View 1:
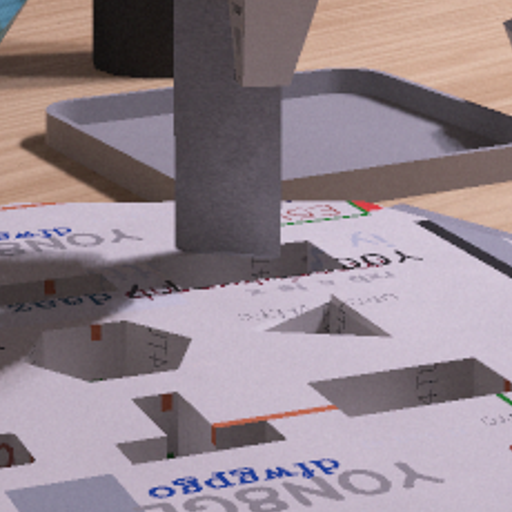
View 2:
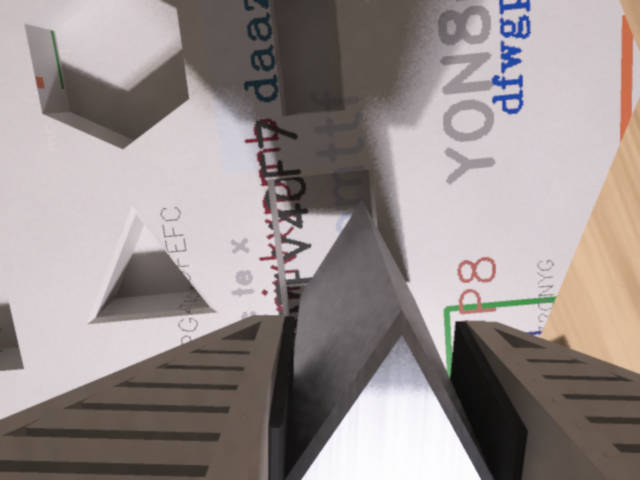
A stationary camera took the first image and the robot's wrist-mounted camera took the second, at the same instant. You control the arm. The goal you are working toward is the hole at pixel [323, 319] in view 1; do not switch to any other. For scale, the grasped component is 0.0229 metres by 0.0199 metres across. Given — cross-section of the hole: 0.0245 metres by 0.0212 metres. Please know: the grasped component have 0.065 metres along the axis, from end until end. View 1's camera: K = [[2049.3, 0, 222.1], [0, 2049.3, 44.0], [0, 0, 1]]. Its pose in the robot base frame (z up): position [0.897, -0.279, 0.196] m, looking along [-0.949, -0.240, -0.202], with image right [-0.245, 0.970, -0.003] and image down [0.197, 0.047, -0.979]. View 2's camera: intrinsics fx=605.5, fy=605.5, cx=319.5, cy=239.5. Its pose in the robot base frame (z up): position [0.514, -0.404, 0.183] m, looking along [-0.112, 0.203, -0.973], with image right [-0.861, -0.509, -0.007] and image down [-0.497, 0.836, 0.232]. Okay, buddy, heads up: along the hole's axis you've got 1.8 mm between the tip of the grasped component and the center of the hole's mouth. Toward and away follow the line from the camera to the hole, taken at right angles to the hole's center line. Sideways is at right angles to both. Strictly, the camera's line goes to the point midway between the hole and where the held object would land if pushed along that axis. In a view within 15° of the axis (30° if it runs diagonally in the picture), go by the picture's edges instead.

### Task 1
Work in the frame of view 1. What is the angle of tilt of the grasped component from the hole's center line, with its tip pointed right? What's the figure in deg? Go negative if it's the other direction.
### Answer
0.0
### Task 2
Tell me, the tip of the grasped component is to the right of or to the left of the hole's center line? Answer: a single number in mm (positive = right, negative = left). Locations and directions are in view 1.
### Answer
-18
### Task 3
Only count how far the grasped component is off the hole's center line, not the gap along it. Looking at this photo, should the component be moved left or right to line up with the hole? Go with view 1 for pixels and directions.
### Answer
It should be moved right.
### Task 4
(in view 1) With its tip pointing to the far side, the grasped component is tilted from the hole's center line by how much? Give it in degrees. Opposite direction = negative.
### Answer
0.0
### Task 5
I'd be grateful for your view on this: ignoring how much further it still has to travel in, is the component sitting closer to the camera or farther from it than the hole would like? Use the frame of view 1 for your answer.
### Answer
farther
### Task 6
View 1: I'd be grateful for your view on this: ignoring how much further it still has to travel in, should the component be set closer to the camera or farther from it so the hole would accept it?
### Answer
closer
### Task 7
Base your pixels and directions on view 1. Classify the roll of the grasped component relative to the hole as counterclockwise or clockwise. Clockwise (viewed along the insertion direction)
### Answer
clockwise
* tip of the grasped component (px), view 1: [235, 247]
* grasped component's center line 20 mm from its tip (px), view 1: [235, 156]
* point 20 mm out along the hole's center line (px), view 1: [324, 220]
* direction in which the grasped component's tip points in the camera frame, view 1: [0.00, 0.98, 0.20]
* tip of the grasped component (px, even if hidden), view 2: [358, 263]
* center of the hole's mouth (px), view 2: [145, 281]
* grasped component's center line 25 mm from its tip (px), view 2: [367, 305]
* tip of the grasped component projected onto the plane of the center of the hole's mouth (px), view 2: [358, 261]
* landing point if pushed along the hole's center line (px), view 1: [235, 256]
